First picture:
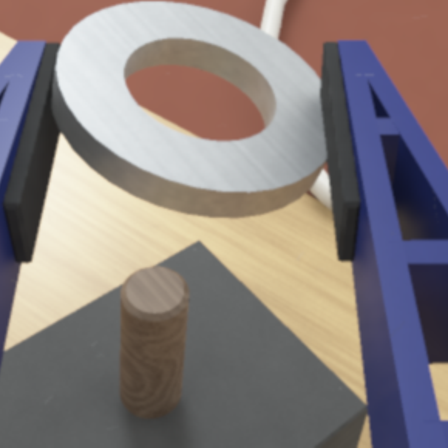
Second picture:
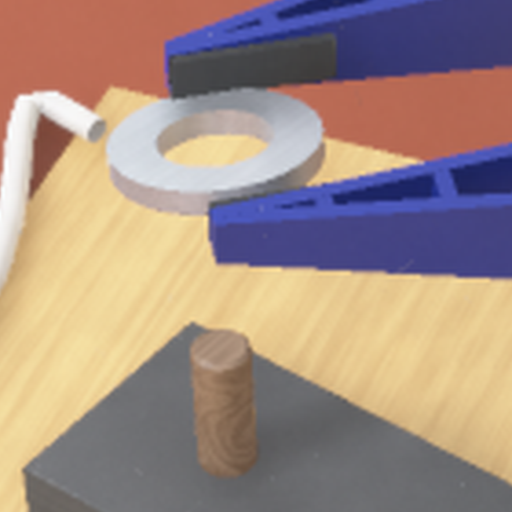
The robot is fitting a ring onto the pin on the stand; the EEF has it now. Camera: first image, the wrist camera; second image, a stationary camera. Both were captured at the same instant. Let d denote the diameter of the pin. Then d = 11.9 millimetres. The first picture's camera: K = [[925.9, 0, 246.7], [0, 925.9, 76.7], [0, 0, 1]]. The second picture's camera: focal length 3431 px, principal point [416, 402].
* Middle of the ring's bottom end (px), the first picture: [192, 113]
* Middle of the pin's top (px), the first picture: [155, 289]
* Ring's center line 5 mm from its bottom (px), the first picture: [201, 87]
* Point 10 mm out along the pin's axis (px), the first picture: [156, 250]
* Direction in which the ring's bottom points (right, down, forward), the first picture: [-0.29, 0.76, 0.58]
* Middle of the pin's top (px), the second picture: [220, 345]
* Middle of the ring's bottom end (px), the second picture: [217, 162]
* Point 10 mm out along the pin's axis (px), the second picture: [217, 307]
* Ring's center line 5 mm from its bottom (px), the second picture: [214, 139]
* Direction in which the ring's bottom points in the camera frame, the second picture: [0.07, 0.84, 0.54]
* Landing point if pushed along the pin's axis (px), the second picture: [228, 329]
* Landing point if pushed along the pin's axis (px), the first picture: [178, 302]
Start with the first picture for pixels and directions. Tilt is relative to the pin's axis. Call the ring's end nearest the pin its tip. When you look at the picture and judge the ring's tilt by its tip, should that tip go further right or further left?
The tip should go further right.
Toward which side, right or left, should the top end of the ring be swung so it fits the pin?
left
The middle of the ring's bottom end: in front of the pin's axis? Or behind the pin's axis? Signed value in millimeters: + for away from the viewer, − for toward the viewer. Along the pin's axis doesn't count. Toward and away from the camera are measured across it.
-2
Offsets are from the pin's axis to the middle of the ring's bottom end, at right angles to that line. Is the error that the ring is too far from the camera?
No
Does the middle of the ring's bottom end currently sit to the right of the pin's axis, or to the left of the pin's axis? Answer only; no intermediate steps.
Right
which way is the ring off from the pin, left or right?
right
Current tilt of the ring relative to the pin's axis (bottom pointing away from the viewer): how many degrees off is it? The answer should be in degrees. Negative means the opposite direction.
-1
